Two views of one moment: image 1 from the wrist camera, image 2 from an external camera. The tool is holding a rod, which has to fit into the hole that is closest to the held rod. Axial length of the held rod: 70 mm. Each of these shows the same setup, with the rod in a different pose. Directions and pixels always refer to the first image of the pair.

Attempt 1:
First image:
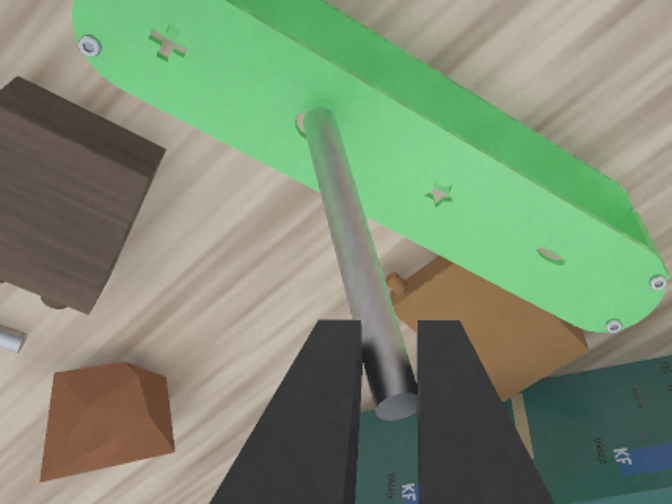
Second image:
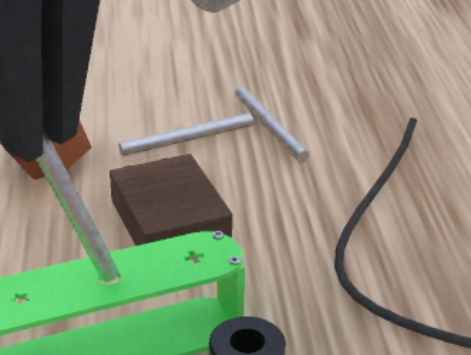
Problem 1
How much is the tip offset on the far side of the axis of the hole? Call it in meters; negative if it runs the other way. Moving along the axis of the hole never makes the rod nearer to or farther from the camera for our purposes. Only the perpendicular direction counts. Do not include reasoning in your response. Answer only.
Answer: -0.0022
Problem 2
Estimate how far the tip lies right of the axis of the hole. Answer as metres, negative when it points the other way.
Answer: 0.0010
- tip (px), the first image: (319, 121)
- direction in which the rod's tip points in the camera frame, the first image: [-0.25, -0.73, 0.64]

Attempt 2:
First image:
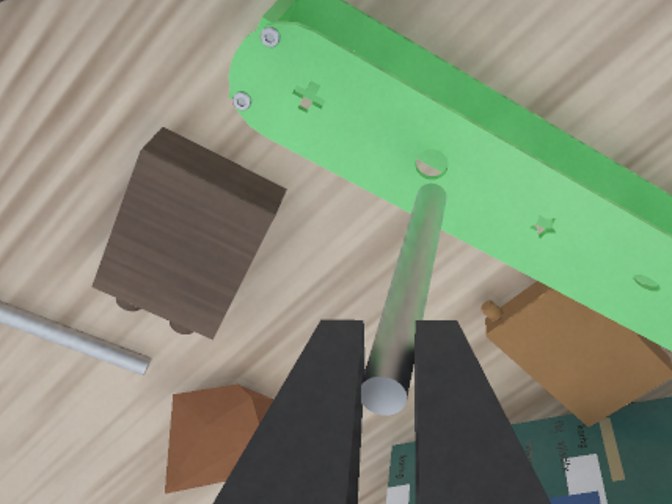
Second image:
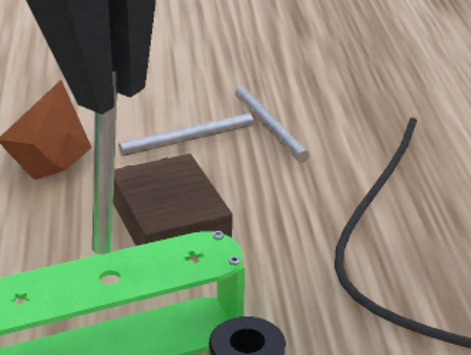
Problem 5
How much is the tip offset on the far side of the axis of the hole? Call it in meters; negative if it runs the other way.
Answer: 0.0025
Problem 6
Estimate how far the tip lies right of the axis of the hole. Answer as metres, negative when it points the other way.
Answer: 0.0005
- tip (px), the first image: (431, 197)
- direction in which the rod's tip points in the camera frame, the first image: [0.11, -0.50, 0.86]

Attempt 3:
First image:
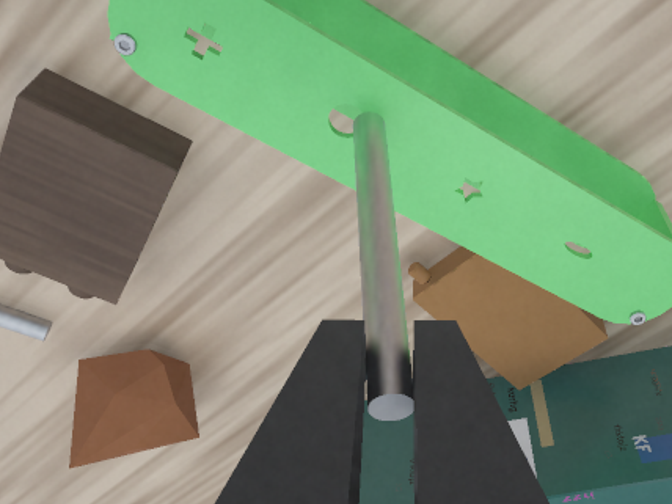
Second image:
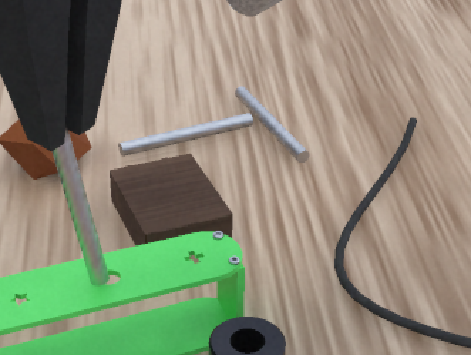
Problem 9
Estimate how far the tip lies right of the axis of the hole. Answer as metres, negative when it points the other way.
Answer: 0.0048
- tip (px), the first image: (369, 125)
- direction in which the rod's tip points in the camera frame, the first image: [-0.09, -0.73, 0.68]
